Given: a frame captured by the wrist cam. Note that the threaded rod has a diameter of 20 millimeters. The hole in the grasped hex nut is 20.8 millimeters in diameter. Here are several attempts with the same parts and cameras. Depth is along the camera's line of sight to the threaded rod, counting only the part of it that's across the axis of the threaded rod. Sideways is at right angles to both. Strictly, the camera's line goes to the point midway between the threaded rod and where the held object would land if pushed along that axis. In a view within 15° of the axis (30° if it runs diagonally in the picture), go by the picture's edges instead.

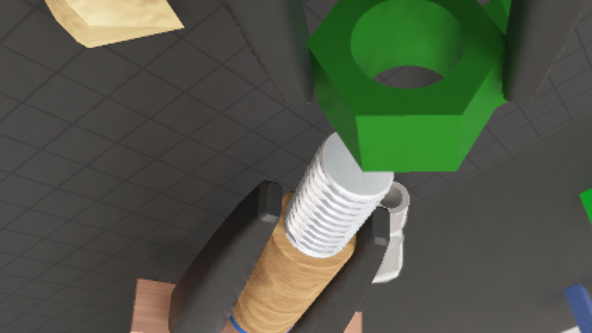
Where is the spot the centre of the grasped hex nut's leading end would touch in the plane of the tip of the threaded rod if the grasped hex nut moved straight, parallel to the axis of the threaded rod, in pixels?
[363, 172]

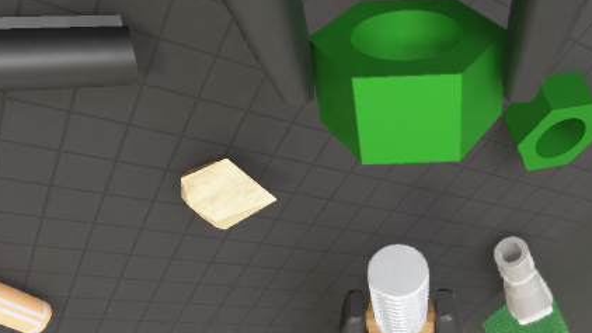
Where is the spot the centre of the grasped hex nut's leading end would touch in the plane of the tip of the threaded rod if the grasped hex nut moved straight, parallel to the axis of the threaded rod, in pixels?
[412, 277]

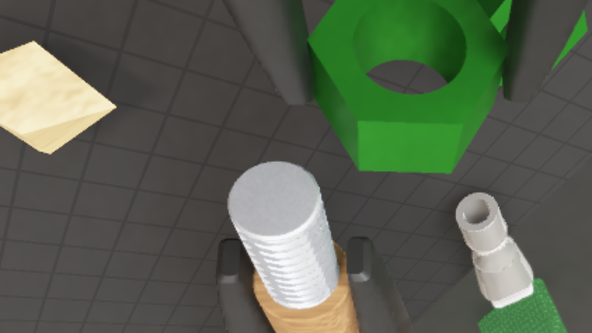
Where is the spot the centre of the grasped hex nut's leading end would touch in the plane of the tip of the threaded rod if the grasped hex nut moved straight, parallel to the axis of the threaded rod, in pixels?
[405, 125]

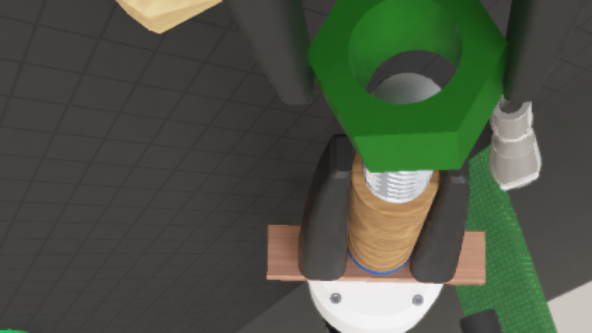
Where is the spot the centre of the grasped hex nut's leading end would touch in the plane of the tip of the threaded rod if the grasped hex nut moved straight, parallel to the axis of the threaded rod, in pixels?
[406, 131]

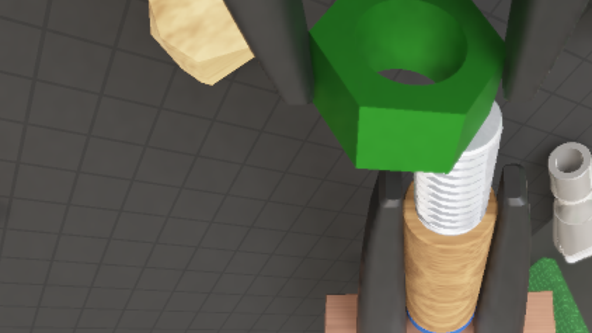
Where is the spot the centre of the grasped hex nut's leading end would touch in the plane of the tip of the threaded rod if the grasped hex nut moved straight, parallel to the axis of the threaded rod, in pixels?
[402, 128]

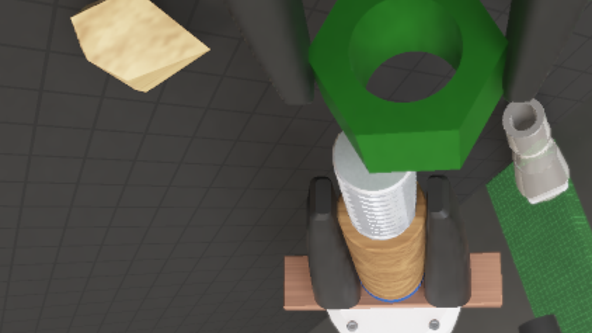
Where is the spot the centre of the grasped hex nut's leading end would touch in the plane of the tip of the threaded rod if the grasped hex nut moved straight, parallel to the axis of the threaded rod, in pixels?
[413, 134]

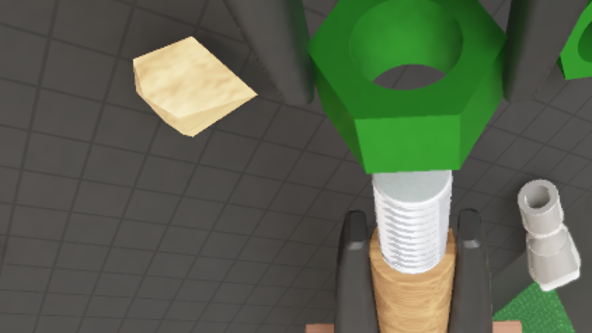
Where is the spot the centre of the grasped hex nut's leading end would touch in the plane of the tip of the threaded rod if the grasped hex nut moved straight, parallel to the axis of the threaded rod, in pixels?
[412, 171]

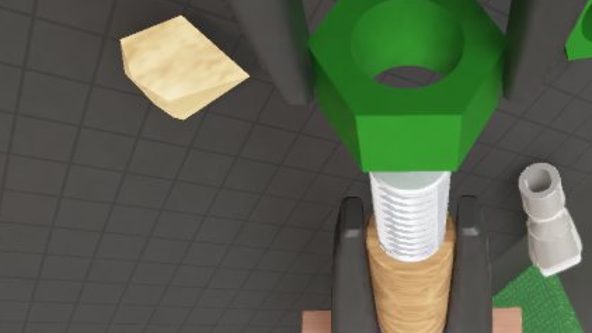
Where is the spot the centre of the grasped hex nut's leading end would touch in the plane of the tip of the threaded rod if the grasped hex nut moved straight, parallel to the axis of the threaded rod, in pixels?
[409, 156]
